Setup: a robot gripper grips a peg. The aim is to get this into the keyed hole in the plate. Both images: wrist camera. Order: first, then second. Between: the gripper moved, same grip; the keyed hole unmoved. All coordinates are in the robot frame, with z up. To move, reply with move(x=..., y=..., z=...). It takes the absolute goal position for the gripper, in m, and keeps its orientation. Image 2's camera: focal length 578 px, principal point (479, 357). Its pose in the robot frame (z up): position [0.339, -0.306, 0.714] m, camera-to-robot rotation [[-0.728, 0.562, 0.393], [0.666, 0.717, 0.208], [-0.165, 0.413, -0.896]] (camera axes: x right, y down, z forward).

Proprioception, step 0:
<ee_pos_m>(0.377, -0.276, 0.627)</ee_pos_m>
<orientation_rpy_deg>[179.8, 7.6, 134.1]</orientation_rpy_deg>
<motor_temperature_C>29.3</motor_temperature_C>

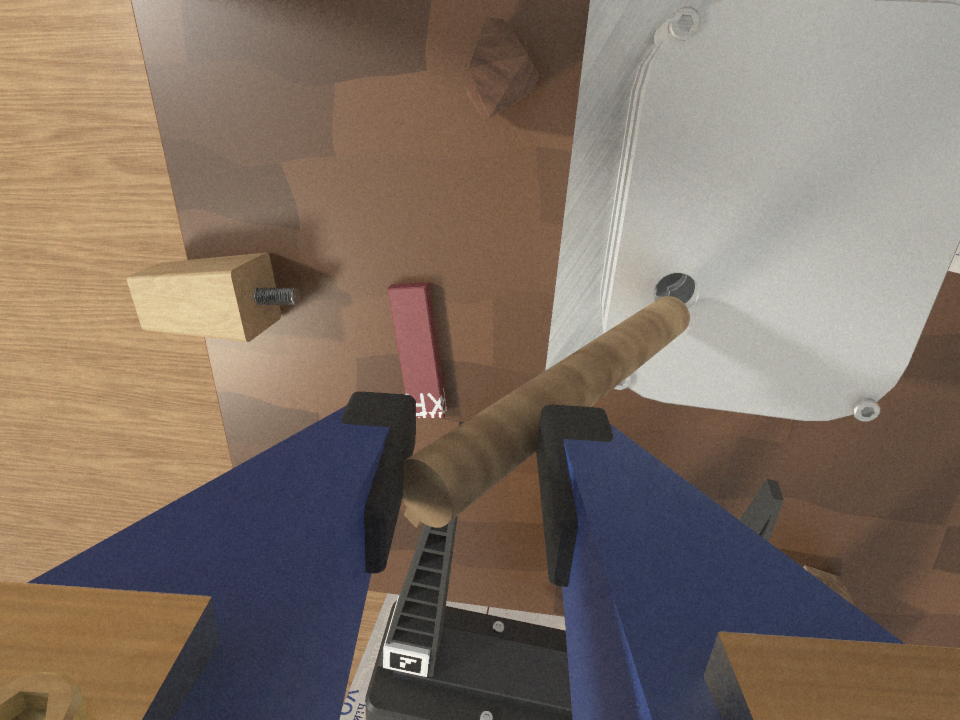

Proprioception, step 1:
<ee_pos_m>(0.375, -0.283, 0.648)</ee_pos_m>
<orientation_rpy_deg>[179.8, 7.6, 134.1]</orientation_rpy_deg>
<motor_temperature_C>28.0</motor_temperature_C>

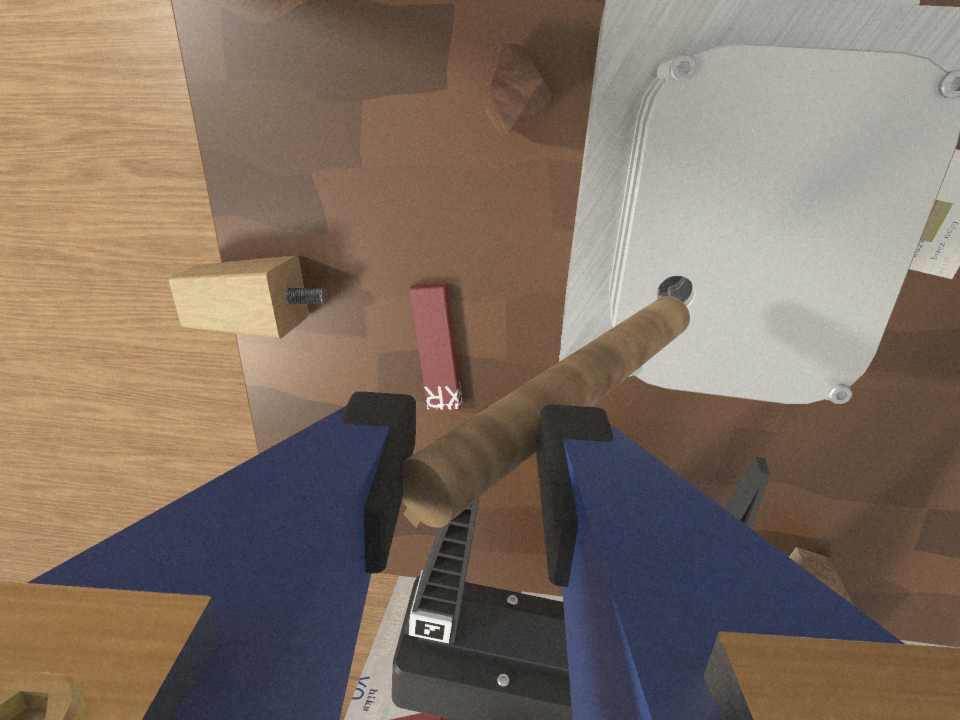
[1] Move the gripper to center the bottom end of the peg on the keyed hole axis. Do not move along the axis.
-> move(x=0.374, y=-0.276, z=0.648)
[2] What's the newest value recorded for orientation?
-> [179.8, 7.6, 134.1]
